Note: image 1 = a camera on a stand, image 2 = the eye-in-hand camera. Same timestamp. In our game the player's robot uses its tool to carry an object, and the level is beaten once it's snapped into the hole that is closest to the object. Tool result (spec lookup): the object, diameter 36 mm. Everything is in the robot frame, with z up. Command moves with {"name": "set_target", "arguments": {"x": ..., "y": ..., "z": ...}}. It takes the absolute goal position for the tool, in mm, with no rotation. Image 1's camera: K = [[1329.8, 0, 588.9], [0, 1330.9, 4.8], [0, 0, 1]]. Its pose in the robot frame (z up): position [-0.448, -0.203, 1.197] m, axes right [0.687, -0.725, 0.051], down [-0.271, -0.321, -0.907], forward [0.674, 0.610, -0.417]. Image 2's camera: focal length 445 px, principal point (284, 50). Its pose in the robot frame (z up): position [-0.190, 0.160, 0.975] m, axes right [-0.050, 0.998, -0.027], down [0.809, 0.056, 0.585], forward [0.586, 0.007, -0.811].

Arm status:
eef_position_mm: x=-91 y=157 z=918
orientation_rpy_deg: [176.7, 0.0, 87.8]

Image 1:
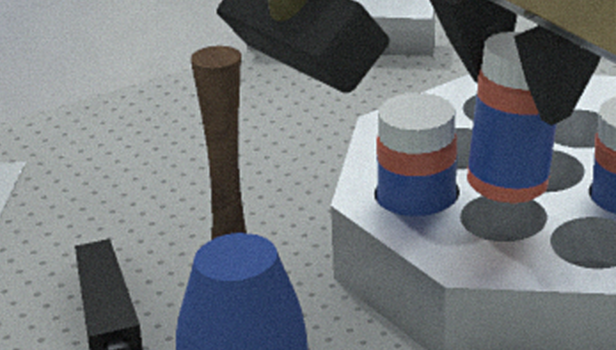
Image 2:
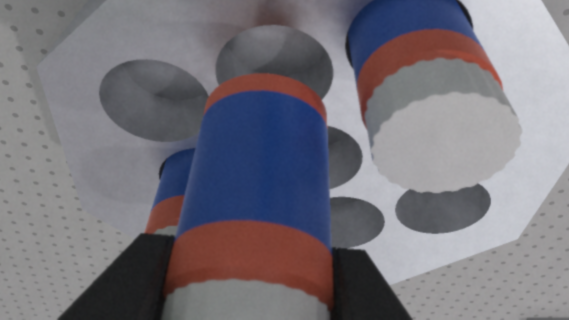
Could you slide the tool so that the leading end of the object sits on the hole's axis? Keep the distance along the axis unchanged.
{"name": "set_target", "arguments": {"x": -91, "y": 159, "z": 918}}
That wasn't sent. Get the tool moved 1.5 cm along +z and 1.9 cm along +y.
{"name": "set_target", "arguments": {"x": -91, "y": 176, "z": 933}}
